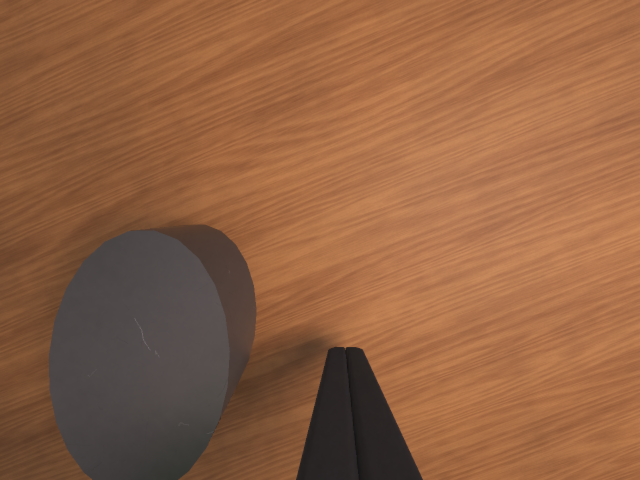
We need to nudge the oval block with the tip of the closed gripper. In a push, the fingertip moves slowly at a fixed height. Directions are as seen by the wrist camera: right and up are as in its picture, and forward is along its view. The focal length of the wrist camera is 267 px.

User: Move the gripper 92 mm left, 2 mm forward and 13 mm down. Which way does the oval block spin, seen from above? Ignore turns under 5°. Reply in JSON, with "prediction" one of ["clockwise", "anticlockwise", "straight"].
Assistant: {"prediction": "clockwise"}

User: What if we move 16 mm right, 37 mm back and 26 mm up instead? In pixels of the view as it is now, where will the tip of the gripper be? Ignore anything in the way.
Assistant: (410, 321)
